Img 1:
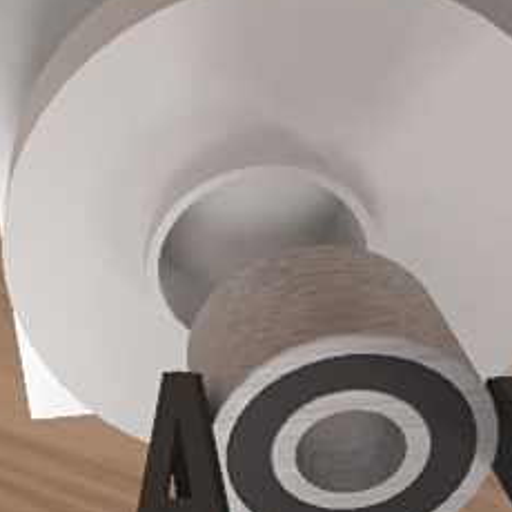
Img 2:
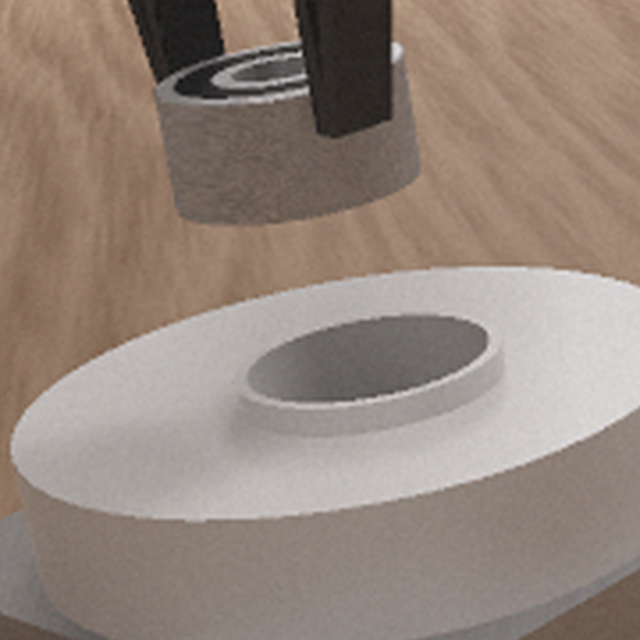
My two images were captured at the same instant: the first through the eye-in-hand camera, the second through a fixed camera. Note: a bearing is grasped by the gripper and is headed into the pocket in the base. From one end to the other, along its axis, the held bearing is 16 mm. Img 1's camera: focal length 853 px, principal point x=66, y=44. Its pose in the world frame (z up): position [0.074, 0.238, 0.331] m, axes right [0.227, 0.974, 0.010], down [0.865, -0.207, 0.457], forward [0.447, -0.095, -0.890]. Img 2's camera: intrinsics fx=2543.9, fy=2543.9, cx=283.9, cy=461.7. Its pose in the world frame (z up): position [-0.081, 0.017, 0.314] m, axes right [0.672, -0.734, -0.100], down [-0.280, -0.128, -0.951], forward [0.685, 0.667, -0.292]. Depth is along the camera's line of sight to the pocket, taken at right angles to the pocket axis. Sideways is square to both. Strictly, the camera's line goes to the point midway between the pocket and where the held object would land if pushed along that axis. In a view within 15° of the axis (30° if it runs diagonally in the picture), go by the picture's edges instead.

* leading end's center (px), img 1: x=313, y=351
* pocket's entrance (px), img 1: x=262, y=266
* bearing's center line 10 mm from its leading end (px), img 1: x=334, y=409
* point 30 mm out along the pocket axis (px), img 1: x=310, y=404
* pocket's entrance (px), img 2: x=367, y=357
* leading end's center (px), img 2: x=298, y=187
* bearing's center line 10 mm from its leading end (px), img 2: x=286, y=115
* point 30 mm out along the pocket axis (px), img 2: x=331, y=152
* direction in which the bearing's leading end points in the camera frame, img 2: [0.17, 0.92, 0.35]
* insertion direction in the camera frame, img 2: [0.18, 0.92, 0.35]
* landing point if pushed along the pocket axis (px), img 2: x=331, y=369
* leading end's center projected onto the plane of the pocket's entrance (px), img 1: x=269, y=237
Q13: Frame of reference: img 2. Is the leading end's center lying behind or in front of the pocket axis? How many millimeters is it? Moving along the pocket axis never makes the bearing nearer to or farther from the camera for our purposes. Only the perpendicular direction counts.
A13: 2.6 mm in front
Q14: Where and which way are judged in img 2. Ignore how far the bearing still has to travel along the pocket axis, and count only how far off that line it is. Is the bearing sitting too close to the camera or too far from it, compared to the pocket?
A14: Too close
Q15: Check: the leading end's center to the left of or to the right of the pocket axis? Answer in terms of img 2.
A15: left
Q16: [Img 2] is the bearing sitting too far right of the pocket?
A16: no
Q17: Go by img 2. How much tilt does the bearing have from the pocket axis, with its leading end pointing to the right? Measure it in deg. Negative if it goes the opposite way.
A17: -1
